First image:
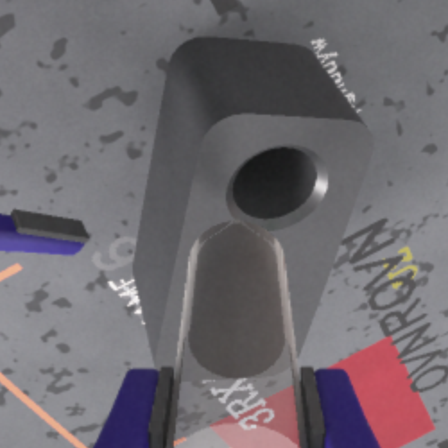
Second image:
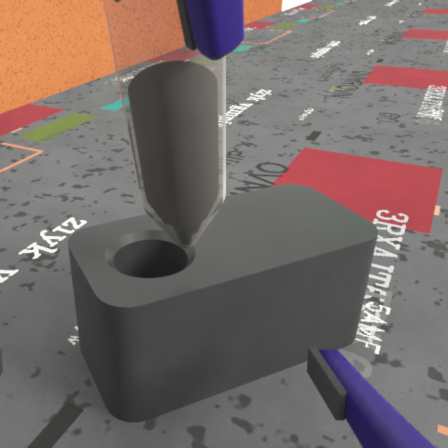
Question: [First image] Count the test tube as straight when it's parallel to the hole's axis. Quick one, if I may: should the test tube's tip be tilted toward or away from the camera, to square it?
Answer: Toward
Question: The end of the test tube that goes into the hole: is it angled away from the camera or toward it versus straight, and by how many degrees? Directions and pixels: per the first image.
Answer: Away from the camera, 20.1°
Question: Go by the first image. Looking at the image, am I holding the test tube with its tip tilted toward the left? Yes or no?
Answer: No
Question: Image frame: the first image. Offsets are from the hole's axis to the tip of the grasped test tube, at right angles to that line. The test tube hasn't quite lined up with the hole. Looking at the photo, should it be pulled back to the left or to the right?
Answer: It should be pulled back to the right.
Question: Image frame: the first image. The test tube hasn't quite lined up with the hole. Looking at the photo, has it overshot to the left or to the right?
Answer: It has overshot to the left.
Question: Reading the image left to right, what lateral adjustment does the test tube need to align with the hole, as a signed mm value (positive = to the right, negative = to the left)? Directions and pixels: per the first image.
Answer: +11.9 mm
